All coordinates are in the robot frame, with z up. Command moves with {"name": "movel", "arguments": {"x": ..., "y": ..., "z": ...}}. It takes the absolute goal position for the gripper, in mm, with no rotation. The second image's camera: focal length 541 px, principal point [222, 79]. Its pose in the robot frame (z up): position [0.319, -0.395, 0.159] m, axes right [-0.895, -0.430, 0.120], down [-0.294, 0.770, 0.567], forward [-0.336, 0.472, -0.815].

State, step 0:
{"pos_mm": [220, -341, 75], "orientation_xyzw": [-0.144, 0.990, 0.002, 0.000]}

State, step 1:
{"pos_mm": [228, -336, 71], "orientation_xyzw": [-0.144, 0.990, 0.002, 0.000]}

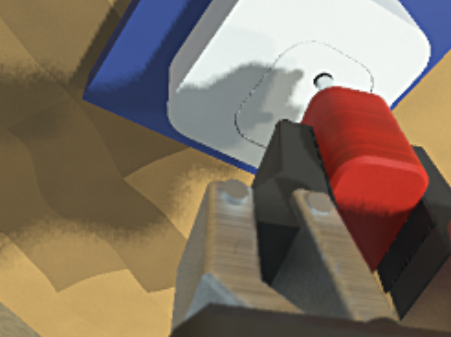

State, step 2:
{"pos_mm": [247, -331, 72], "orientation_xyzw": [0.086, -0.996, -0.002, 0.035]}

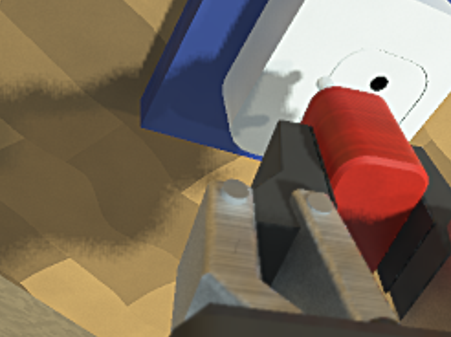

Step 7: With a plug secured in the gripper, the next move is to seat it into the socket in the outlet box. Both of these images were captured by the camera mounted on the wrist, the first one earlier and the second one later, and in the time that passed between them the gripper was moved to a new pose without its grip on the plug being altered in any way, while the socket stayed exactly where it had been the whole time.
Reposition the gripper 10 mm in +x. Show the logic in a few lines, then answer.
Now at [247, -331, 72]
Move by [10, 0, 0]
x: 247 + 10 = 257
y: -331 + 0 = -331
z: 72 + 0 = 72
Final answer: {"name": "movel", "arguments": {"x": 257, "y": -331, "z": 72}}
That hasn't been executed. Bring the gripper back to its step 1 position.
{"name": "movel", "arguments": {"x": 228, "y": -336, "z": 71}}
